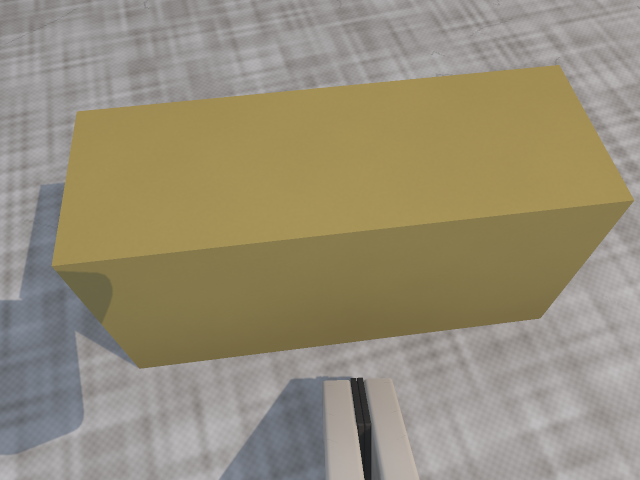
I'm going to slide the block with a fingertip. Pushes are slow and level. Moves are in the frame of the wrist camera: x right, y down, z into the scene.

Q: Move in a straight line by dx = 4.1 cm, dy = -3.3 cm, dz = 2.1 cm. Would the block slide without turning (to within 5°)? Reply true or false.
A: false
